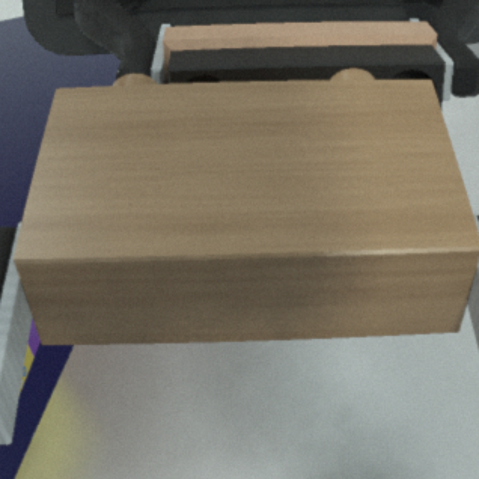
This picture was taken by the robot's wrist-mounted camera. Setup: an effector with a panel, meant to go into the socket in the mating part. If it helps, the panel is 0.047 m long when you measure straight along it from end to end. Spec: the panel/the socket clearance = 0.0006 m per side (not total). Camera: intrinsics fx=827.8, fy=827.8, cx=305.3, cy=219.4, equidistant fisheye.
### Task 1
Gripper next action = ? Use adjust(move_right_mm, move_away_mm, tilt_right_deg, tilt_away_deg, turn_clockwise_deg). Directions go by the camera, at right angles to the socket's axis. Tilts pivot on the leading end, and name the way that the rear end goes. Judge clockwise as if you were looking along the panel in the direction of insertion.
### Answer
adjust(10.9, 5.3, 4, -15, 0)
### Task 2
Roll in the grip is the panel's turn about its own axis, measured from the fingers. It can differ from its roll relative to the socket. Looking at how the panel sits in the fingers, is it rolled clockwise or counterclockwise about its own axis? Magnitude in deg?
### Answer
0°
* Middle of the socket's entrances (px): [308, 97]
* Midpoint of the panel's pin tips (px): [244, 89]
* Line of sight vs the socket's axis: 22°
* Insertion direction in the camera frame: [-0.10, -0.49, 0.87]
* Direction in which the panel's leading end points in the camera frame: [-0.07, -0.70, 0.71]
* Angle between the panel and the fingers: 0°
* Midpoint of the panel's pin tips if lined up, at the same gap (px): [310, 105]
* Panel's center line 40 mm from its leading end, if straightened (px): [254, 197]
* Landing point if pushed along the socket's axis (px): [243, 82]
